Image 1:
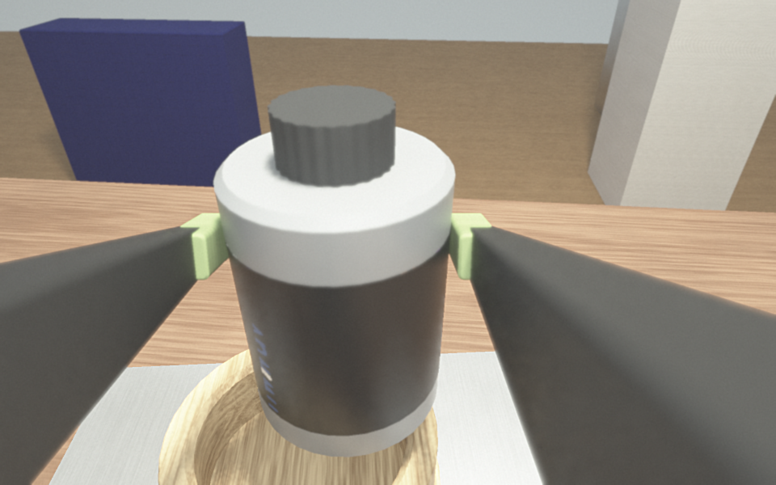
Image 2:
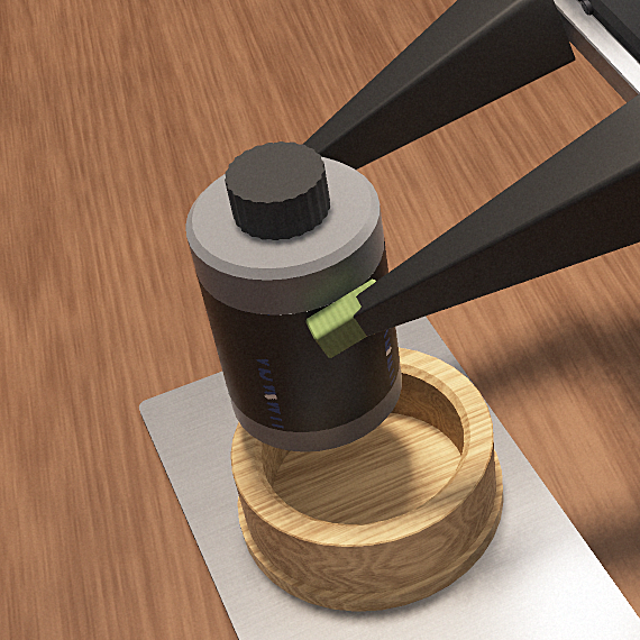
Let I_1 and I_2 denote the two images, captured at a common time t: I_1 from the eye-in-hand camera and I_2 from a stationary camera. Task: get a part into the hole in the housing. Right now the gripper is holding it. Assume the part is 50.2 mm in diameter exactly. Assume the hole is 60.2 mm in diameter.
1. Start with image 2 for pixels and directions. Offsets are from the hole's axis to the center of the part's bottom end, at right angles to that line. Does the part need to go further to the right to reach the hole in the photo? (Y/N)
Y
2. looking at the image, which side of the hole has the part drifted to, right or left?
left
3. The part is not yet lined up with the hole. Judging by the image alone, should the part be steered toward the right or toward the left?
Toward the right
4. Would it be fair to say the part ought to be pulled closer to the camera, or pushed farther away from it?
pulled
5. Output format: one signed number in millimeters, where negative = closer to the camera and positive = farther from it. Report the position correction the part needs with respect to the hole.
-12
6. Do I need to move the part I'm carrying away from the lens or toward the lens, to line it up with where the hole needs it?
I need to move it toward the lens.
